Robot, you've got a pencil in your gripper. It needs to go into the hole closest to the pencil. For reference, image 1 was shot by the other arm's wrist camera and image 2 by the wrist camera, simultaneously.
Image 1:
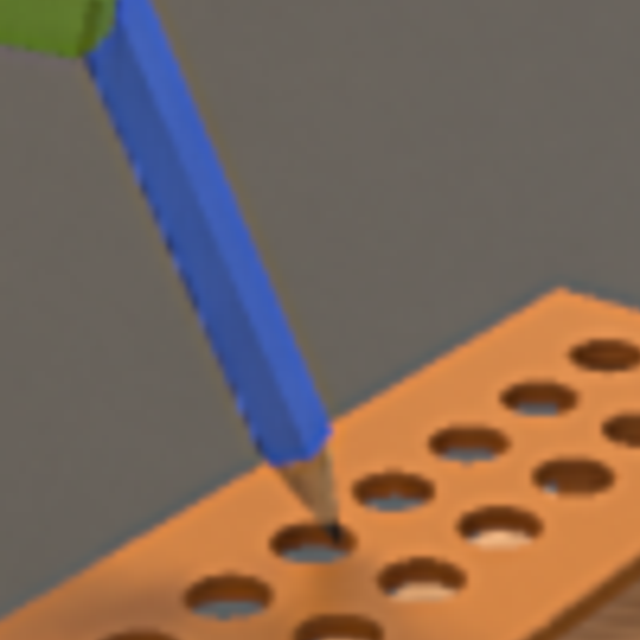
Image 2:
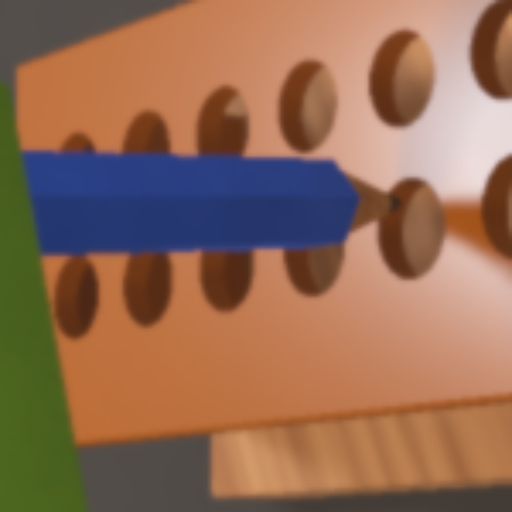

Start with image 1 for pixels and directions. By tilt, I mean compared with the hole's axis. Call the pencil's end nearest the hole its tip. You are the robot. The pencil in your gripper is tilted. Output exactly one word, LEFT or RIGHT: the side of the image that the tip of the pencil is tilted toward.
RIGHT
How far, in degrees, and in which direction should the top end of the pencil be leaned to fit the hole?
18° to the right
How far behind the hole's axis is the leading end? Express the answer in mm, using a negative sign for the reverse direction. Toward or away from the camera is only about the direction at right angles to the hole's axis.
-0.6
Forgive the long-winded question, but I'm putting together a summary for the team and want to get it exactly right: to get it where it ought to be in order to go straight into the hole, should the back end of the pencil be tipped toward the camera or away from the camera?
Away
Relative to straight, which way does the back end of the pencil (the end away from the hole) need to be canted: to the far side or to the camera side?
Far side
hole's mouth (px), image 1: x=313, y=542
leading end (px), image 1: x=338, y=541
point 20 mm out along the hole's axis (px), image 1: x=308, y=368
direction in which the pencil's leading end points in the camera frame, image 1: [0.30, 0.78, 0.54]
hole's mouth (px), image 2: x=410, y=228
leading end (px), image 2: x=397, y=203
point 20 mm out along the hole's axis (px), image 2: x=236, y=206
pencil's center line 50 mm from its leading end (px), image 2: x=64, y=204
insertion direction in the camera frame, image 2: [0.85, 0.20, 0.48]
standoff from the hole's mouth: 0.3 mm
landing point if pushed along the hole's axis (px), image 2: x=400, y=203
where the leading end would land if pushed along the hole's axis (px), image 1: x=338, y=544
